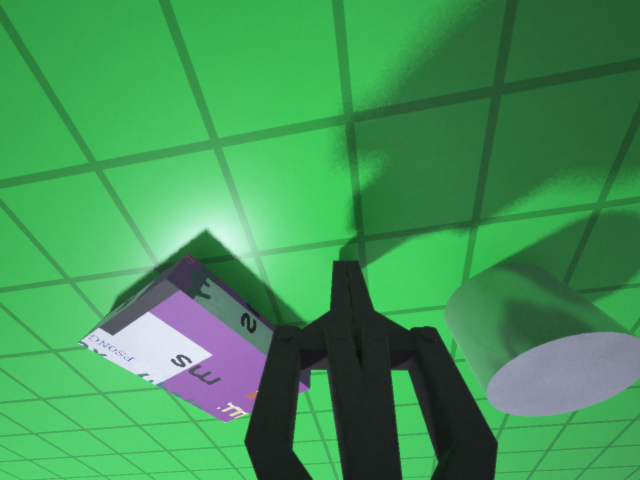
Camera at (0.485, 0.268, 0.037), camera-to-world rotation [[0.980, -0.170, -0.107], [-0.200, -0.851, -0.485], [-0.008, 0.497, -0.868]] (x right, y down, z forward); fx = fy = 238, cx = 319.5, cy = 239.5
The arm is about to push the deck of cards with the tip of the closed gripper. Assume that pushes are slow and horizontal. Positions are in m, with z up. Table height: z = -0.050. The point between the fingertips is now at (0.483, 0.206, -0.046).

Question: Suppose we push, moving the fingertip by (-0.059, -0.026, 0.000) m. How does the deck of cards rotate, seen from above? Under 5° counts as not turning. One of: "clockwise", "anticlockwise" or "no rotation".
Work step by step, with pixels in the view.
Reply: The push goes from (345, 270) to (238, 328).
In the view, it goes mostly left.
The center of mass is at (210, 351). Projected to the push's height, it's at (213, 343).
The push's line passes through the center of mass.
Pushing left, through the center of mass, slides it with almost no turn.
Answer: no rotation

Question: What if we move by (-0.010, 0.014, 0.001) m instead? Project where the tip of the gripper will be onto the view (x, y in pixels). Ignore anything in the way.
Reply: (316, 249)

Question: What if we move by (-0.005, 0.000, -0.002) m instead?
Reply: (334, 268)

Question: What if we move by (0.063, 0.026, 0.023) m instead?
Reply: (571, 210)
